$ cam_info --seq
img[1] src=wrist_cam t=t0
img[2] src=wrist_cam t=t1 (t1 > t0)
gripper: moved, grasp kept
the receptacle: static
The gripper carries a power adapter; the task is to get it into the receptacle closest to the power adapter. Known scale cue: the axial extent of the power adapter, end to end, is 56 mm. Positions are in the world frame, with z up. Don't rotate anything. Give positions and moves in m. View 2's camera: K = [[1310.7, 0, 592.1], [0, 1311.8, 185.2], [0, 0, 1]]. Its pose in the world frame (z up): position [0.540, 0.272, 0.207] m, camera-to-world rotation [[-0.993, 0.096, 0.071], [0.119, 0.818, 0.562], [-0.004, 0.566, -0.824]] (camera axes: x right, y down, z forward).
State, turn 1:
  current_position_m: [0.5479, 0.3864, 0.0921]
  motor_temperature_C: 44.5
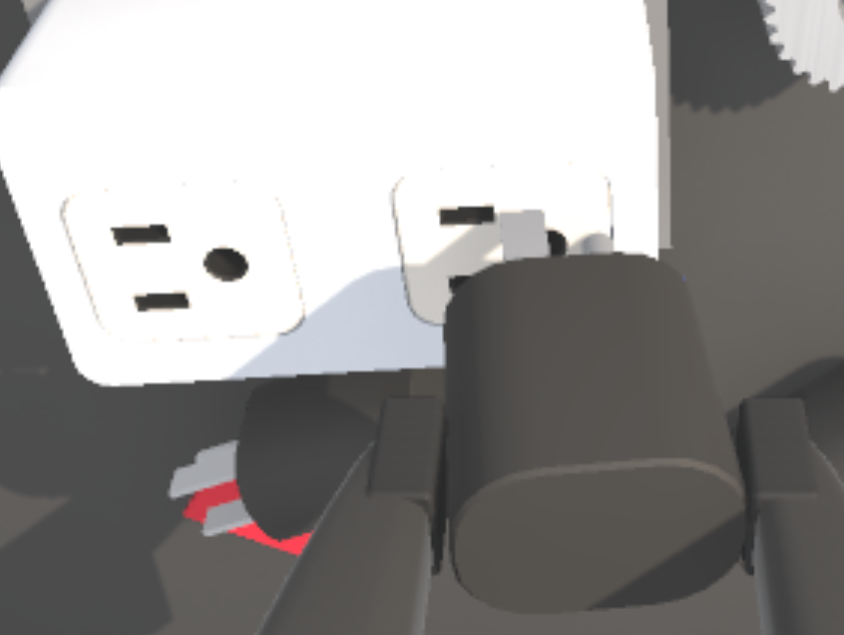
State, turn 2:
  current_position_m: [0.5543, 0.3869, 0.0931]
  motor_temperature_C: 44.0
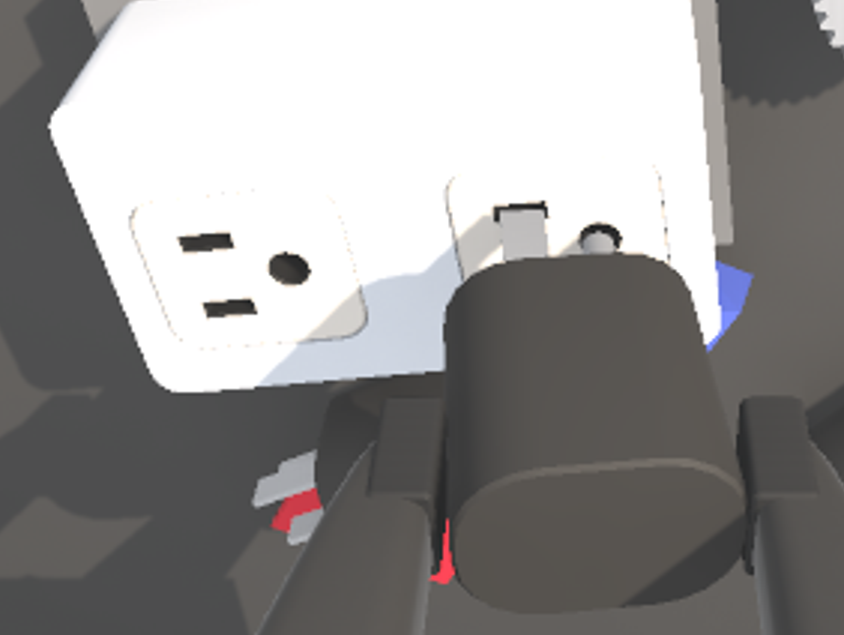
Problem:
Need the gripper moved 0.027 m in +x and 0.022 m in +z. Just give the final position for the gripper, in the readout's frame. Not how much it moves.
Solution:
[0.5813, 0.3869, 0.1151]
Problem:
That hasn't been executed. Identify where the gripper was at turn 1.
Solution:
[0.5479, 0.3864, 0.0921]
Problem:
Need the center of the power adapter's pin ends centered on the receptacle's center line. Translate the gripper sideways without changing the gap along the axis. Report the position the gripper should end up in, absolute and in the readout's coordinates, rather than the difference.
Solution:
[0.5540, 0.3879, 0.0931]
